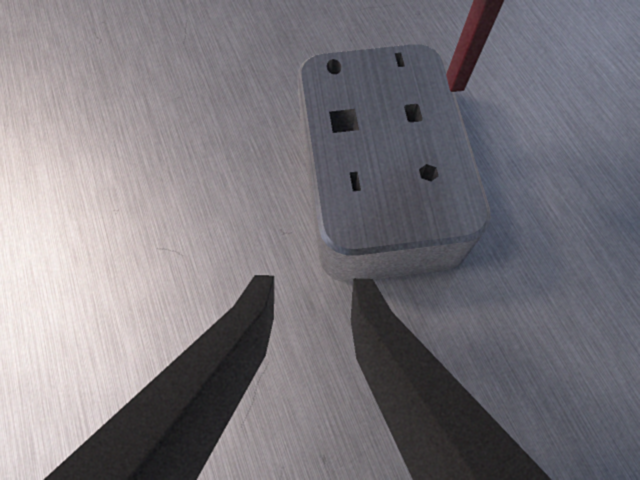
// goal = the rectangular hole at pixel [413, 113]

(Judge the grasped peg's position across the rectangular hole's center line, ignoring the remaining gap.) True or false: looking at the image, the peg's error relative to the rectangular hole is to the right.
True
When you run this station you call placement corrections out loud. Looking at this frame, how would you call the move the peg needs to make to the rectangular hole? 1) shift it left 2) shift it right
1
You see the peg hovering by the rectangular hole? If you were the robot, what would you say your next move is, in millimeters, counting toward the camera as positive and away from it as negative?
-7.3 mm
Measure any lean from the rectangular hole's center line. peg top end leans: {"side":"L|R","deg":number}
{"side":"R","deg":2}
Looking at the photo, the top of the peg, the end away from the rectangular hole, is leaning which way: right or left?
right
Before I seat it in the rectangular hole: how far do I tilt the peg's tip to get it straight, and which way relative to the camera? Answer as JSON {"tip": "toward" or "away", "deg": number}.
{"tip": "toward", "deg": 4}
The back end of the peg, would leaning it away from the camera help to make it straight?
Yes
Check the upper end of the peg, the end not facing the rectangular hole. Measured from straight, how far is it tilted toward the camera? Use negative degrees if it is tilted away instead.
4°
